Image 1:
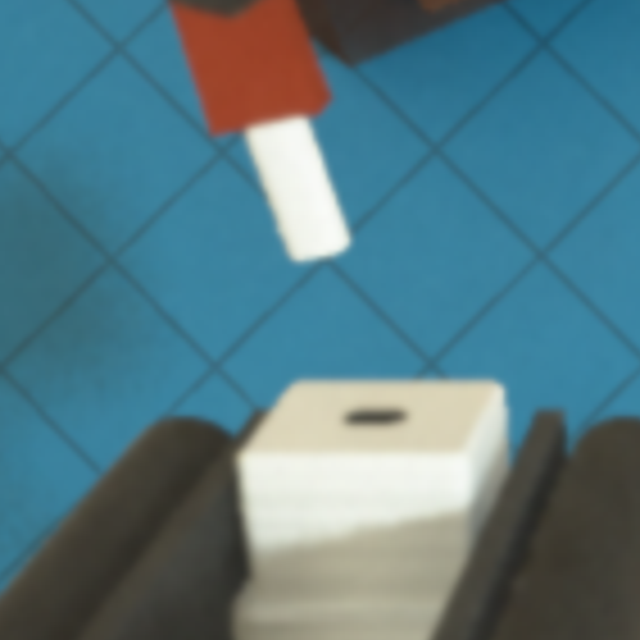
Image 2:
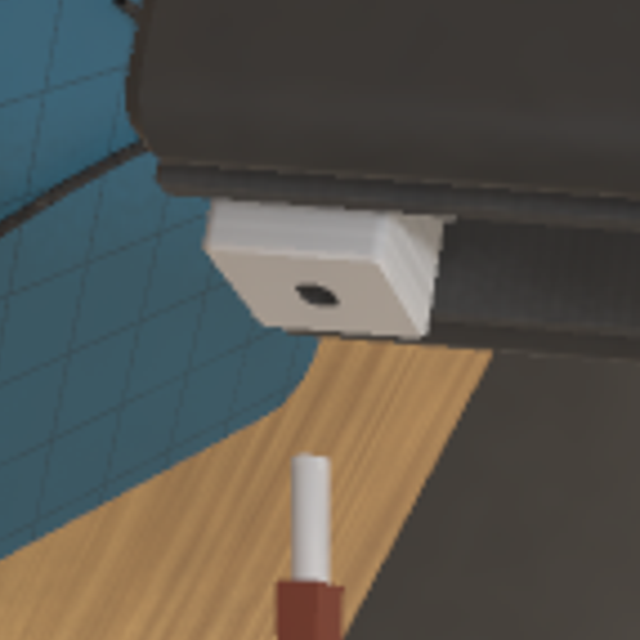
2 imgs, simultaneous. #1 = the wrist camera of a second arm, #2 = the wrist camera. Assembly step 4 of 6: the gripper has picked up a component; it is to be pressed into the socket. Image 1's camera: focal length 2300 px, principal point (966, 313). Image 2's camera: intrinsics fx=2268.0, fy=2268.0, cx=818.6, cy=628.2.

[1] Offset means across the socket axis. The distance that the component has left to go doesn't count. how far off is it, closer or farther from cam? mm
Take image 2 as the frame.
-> farther, 2.0 mm

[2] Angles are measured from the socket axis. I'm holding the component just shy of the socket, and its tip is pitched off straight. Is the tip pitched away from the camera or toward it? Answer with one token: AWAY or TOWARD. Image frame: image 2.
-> TOWARD

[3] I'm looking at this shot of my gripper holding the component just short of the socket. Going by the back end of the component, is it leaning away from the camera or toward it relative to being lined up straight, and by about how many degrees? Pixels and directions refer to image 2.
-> Away from the camera, 9.2°

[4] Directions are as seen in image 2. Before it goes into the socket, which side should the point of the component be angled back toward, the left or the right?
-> It should be angled back toward the right.

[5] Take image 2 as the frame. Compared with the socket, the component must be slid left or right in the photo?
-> Left
